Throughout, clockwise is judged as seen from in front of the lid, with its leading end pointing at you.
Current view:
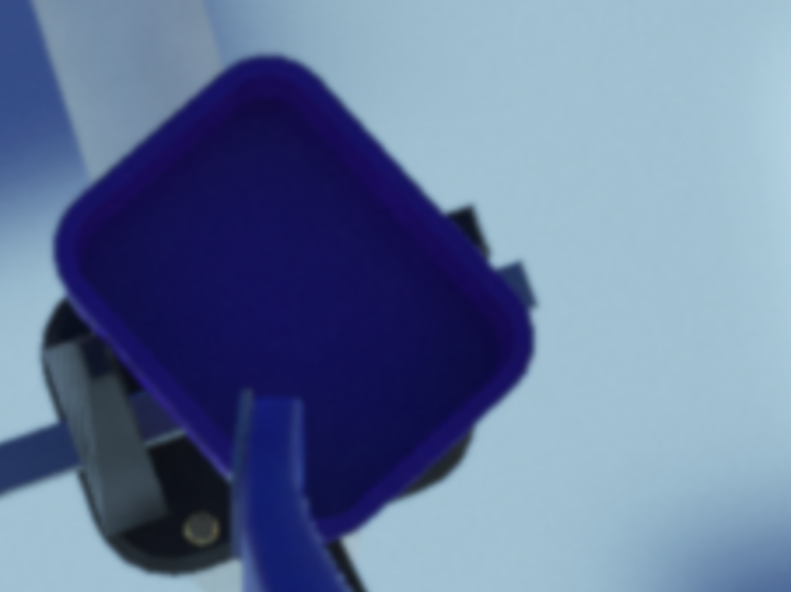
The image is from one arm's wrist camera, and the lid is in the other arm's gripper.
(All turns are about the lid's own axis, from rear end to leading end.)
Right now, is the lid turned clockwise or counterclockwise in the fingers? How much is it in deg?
Counterclockwise, 22°
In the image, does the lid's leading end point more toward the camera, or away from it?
Toward
